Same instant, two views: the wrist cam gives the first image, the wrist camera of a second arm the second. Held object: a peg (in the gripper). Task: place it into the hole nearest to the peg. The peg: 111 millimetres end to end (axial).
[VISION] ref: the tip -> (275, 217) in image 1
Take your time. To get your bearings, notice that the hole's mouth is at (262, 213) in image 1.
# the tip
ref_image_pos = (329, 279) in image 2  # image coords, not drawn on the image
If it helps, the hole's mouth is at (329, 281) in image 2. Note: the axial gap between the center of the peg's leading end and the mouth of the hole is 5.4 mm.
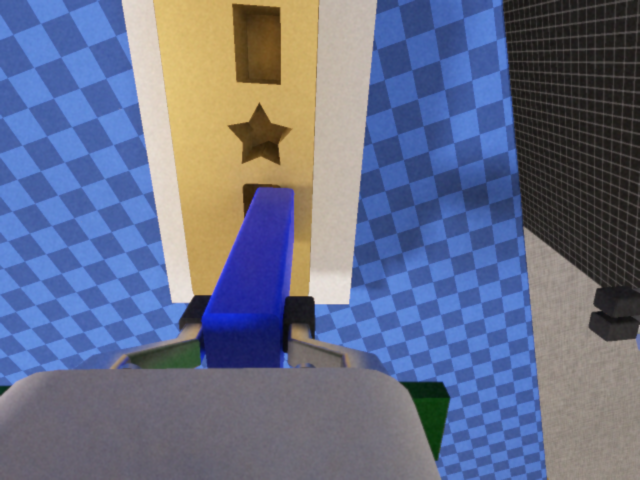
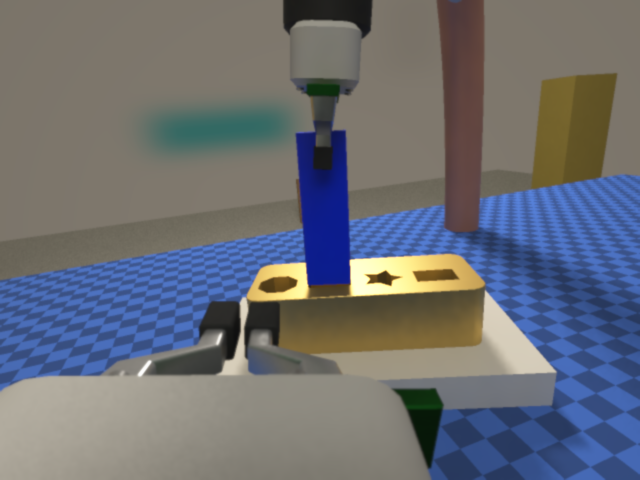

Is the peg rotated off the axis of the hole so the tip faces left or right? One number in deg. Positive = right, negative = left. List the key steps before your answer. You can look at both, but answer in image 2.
Tip at (329, 279)
50 mm back along its center line: (325, 217)
If it were straight, that would be at (324, 217)
The difference has a component of 1.5 px right
At about 1.34 px/mm, that's 1.5 / 1.34 = 1.1 mm
Its back end leans asin(1.1 / 50) = 1° that way, so its tip points left
So: -1
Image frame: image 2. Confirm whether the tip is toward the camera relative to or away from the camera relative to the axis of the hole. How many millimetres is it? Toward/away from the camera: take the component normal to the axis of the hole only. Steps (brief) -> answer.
Image 2: tip at (329, 279), hole at (329, 281)
Image 1: tip at (275, 217), hole at (262, 213)
Let g be the gap along the axis, d the offset away from image 2's camera, and s the offset to the right in image 2
s ≈ -0.3 mm
In image 2 it looks 1.7 mm out along the axis: 0.91 g + 0.41 d = 1.7
In image 1 it looks 7.5 mm across the axis (right is positive): -0.94 d - 0.33 s = 7.5
Solving: g = 5.4 mm, d = -7.9 mm
So: Toward, 7.9 mm
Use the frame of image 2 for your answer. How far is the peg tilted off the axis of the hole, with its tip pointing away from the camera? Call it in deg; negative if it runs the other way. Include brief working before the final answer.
If it were straight, the peg would be seen about 66° from end-on
It's seen about 66° from end-on
Its back end leans 66 - 66 = 0°
So: 0
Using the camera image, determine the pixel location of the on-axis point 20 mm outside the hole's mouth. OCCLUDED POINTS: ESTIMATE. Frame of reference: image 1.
(258, 228)
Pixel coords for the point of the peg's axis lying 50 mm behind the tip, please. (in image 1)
(266, 259)
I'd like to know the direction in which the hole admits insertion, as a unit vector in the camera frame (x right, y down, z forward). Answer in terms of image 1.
[-0.06, -0.44, 0.90]
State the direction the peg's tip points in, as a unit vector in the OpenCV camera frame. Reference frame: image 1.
[-0.06, -0.42, 0.90]
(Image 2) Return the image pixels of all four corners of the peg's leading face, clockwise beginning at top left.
(308, 274), (350, 273), (351, 283), (306, 285)
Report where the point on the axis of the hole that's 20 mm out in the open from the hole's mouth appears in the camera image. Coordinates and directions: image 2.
(327, 258)
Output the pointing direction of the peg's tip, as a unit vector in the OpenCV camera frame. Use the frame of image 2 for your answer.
[0.05, 0.95, 0.32]
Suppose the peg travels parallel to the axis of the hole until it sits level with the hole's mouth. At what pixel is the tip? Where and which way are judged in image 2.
(329, 285)
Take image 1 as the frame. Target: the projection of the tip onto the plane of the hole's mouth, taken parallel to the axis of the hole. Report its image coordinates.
(276, 213)
